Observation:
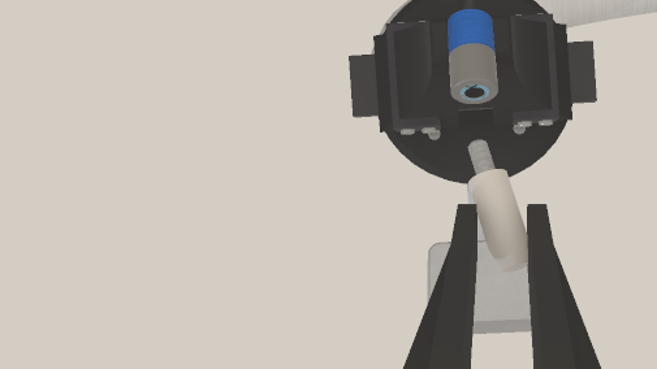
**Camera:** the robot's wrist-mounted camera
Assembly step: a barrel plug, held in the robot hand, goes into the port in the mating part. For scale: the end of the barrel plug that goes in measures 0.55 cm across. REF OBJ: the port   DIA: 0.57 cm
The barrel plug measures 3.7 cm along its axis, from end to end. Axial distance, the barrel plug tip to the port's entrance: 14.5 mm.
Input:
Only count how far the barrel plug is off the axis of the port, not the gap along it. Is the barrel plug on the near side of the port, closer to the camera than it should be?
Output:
No

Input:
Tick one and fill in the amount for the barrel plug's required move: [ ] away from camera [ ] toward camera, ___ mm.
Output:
Toward camera, 2.9 mm

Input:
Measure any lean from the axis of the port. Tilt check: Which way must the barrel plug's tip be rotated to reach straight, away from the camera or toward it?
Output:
The tip must be rotated 3° away from the camera.

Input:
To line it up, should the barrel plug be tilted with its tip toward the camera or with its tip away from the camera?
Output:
Tilt it 3° with its tip away from the camera.

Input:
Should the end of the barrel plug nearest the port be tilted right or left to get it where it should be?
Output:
right

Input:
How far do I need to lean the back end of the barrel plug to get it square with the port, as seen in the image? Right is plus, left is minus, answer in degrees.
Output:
-12°

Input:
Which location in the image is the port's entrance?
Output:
[474, 92]

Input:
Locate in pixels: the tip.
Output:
[476, 142]

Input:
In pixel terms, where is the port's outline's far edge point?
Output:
[474, 97]

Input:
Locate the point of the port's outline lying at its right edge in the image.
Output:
[484, 92]

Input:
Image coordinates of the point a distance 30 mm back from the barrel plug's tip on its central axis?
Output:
[507, 242]

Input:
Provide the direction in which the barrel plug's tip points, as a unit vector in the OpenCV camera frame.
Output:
[-0.29, -0.90, 0.32]

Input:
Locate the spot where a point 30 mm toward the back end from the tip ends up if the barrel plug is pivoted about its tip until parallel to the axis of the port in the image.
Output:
[483, 244]

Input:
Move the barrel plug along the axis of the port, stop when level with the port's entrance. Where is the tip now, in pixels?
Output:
[473, 98]
